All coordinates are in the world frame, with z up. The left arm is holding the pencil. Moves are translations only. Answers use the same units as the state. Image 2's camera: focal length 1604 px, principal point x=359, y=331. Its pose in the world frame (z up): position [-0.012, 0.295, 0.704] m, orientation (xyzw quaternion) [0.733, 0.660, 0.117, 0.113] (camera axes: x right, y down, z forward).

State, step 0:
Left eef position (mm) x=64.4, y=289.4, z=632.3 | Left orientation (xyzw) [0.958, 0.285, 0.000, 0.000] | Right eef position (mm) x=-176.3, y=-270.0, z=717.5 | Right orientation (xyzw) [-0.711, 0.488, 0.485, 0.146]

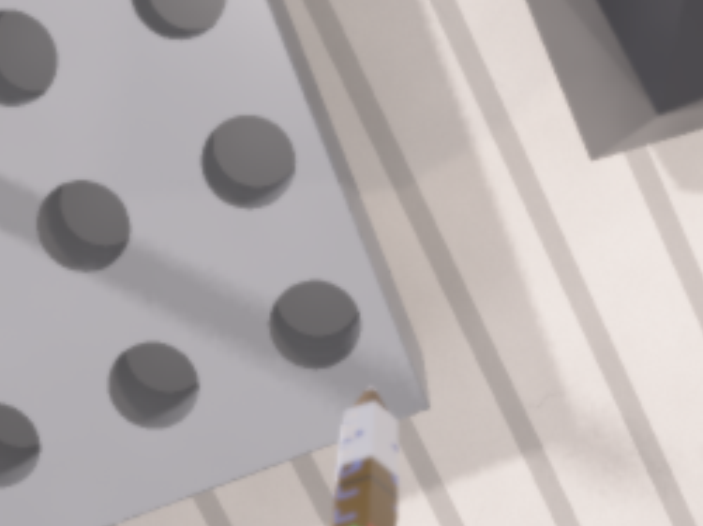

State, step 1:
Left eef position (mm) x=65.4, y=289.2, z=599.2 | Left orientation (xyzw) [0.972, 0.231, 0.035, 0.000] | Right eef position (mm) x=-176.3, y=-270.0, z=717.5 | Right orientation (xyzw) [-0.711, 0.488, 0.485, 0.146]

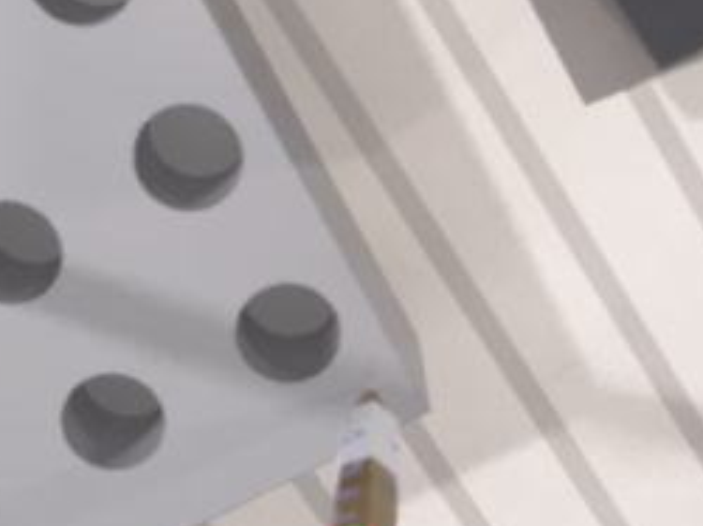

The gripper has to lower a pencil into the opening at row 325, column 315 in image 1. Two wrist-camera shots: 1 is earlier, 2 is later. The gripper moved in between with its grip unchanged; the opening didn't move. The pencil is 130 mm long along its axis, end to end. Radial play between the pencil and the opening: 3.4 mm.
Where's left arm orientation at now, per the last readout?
[0.972, 0.231, 0.035, 0.000]
